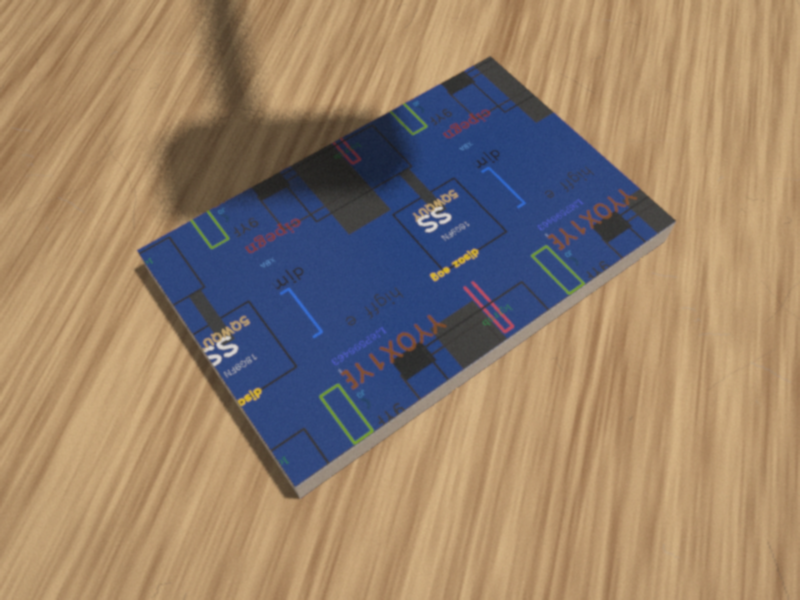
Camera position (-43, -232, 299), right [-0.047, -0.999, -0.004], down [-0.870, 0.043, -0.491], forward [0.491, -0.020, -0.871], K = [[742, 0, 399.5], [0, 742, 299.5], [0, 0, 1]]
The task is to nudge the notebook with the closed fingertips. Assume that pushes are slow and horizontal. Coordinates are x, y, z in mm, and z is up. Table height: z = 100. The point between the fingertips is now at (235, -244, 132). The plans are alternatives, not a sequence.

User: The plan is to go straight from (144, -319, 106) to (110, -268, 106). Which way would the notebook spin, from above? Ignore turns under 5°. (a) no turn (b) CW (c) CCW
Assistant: a

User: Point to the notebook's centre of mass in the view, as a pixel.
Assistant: (408, 246)

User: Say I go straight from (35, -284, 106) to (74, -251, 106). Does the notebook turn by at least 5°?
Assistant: No.

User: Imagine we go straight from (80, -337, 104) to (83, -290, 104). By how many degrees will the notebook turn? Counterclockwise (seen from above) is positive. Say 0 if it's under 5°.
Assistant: 13

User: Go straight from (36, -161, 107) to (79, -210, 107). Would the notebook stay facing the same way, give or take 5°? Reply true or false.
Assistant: false

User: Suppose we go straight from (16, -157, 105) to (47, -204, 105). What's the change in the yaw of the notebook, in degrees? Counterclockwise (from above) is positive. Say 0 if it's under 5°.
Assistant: 0

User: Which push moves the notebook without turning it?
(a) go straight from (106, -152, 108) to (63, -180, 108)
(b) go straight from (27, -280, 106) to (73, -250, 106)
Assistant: (b)

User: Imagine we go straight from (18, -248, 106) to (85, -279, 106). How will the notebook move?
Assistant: It slides, and turns counterclockwise by about 15° (seen from above).

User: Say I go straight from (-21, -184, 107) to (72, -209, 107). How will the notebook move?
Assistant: It slides, and turns clockwise by about 15° (seen from above).

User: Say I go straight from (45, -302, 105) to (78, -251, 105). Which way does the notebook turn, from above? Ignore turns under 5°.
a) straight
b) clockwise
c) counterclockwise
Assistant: a

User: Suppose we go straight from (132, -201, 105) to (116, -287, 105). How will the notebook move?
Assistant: It slides, and turns clockwise by about 30° (seen from above).
